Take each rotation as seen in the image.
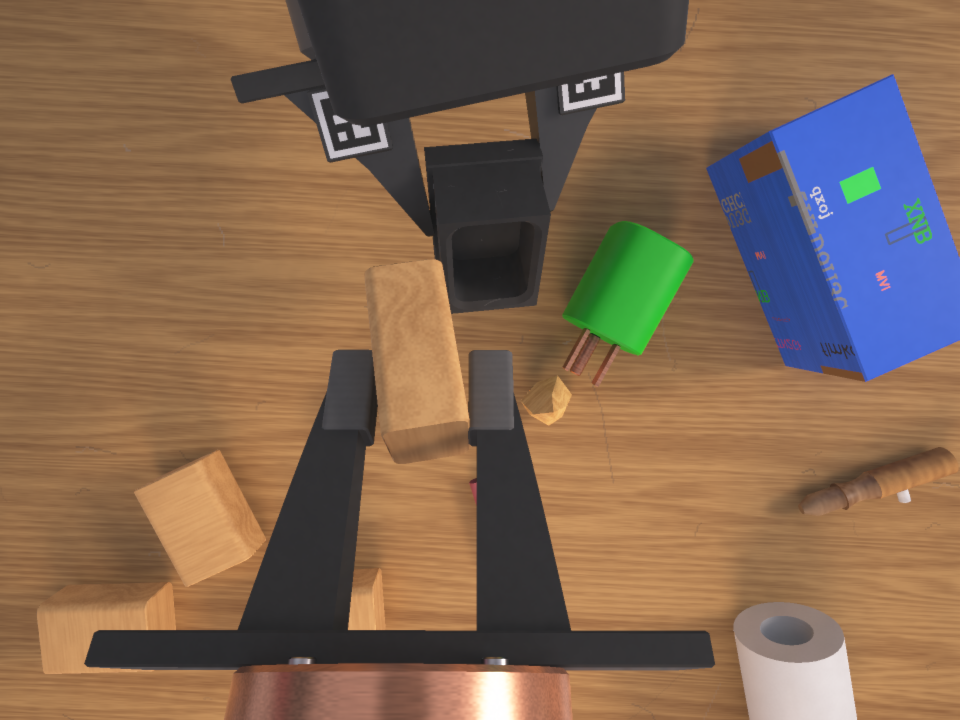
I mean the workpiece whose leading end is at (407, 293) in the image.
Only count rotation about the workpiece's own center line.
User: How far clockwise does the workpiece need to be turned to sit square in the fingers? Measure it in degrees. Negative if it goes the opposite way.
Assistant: -1
